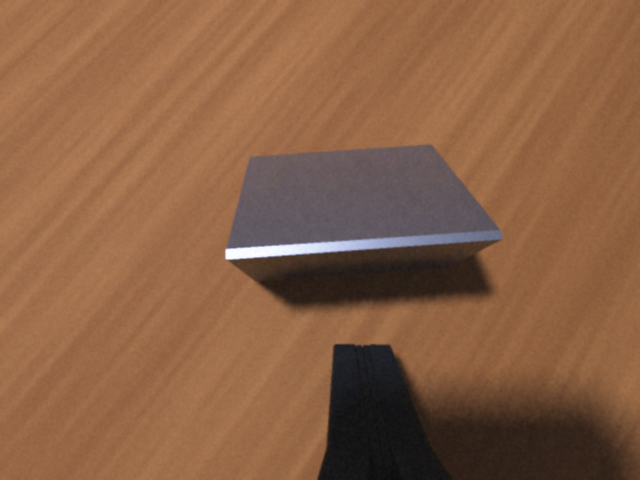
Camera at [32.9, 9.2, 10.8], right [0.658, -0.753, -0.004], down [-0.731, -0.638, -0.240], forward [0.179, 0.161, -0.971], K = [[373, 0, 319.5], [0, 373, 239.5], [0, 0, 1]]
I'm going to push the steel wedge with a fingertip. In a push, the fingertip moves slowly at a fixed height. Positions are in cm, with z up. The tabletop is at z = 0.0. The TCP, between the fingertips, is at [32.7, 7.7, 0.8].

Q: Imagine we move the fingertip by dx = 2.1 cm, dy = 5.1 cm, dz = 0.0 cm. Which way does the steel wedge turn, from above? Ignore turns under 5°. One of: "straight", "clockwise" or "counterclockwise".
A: clockwise

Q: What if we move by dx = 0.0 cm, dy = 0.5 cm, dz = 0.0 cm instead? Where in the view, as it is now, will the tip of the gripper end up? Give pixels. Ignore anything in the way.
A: [345, 365]

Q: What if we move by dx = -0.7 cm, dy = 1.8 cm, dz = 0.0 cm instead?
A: [289, 351]
